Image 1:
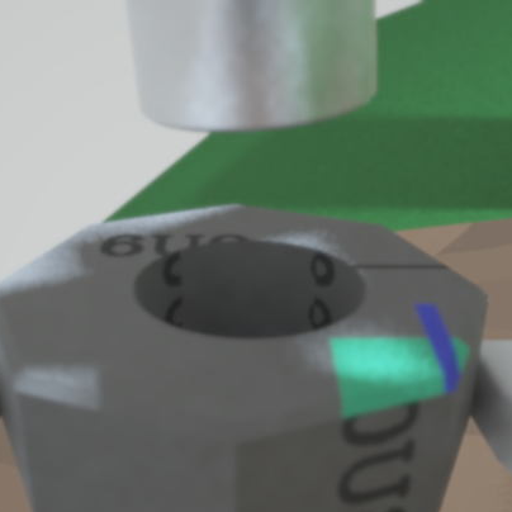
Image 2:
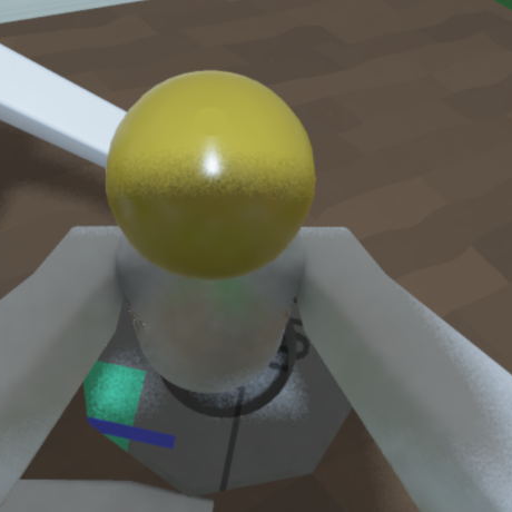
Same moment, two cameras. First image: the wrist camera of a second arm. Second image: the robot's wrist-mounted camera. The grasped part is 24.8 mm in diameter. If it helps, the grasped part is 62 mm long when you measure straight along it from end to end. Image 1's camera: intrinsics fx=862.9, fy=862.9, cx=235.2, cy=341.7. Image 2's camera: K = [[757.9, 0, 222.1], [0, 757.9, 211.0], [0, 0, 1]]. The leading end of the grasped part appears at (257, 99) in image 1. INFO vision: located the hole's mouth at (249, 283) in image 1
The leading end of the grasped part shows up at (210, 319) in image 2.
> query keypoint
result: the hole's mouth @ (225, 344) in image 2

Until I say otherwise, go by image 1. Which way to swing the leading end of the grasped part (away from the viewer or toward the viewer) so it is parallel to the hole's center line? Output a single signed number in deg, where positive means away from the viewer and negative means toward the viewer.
-1
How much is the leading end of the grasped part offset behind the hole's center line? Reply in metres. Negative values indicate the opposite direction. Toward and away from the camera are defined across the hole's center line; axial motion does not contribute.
-0.003
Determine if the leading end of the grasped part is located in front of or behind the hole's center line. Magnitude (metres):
0.003 m in front
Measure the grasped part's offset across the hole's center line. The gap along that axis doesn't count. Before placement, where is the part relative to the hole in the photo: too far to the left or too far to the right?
It's too far to the right.
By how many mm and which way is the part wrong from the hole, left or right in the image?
1 mm right
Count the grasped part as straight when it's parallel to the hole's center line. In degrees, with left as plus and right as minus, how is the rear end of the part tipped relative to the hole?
+5°
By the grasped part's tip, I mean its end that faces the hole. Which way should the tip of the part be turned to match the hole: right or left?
Left
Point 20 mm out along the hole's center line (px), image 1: (251, 118)
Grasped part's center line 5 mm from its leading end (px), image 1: (254, 51)
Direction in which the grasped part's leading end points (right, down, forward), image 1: [0.09, 0.87, 0.49]
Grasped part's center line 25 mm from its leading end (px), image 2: (210, 265)
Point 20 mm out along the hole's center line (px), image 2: (226, 322)
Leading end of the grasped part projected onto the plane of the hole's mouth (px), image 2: (210, 344)
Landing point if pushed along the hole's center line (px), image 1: (255, 293)
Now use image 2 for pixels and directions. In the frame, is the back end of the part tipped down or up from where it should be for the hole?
up
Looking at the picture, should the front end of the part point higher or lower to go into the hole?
higher
